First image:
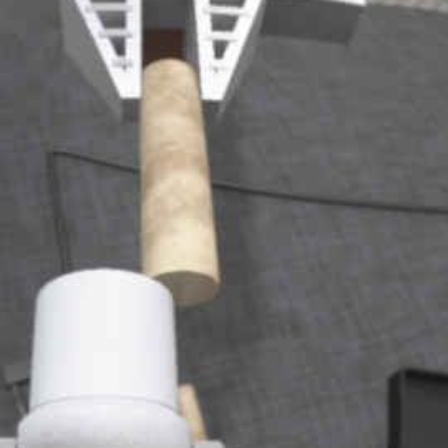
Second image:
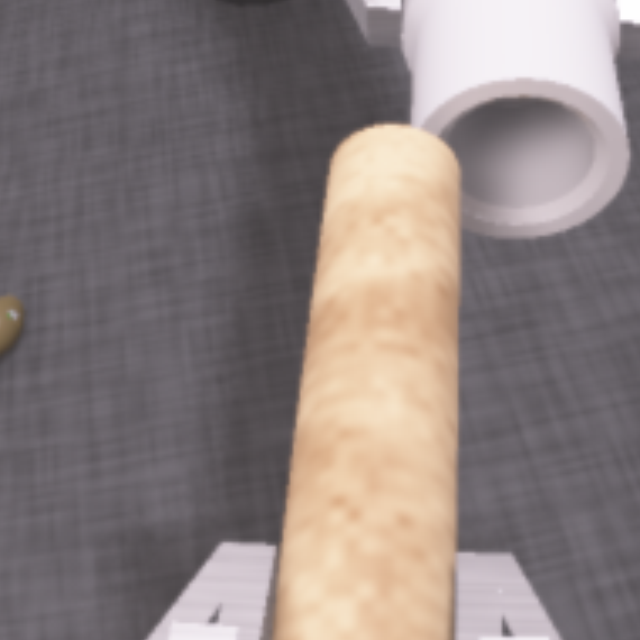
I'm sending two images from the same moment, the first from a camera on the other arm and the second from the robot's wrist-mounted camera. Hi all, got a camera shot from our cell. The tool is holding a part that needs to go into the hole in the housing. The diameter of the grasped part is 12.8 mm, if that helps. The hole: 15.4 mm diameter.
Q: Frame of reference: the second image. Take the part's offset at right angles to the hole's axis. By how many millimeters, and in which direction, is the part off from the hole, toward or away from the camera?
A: 1.0 mm toward the camera
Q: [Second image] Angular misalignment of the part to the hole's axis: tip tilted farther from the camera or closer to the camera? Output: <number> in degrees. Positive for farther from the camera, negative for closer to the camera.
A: +2
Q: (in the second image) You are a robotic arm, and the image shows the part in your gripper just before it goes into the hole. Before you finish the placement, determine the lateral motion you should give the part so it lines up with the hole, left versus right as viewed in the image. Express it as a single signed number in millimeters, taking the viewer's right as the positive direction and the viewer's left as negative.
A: +12.4 mm
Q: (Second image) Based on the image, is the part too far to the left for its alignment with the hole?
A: Yes
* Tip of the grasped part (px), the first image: (180, 289)
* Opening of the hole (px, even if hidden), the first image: (104, 305)
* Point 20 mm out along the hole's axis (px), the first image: (106, 208)
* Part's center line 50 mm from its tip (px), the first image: (169, 87)
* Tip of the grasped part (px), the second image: (395, 175)
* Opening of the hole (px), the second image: (519, 163)
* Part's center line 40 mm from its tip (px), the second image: (369, 540)
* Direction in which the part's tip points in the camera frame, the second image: [0.02, -0.75, 0.66]
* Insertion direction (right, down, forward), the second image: [0.01, -0.78, 0.63]
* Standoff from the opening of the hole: 2.7 mm
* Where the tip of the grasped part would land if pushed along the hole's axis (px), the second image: (396, 157)
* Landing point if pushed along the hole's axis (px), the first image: (181, 303)
